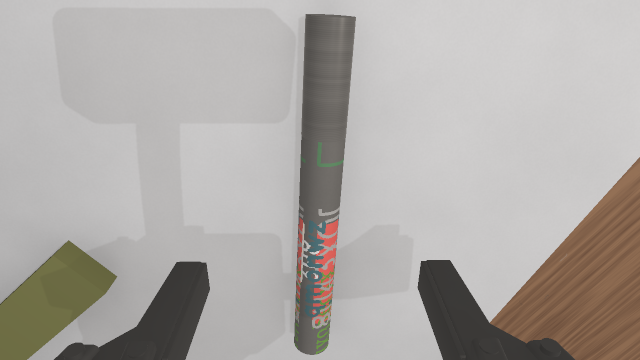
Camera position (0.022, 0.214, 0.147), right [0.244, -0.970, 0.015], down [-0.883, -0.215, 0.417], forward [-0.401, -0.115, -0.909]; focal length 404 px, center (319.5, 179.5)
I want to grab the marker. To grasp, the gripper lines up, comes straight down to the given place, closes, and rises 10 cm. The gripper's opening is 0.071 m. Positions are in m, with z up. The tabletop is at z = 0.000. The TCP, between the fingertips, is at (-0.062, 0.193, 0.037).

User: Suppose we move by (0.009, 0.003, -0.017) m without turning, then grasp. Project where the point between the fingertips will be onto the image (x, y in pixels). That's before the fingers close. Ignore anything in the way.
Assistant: (311, 224)

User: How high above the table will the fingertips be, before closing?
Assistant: 0.020 m

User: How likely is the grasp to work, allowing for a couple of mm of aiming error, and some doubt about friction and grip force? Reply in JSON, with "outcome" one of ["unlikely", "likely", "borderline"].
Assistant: {"outcome": "unlikely"}
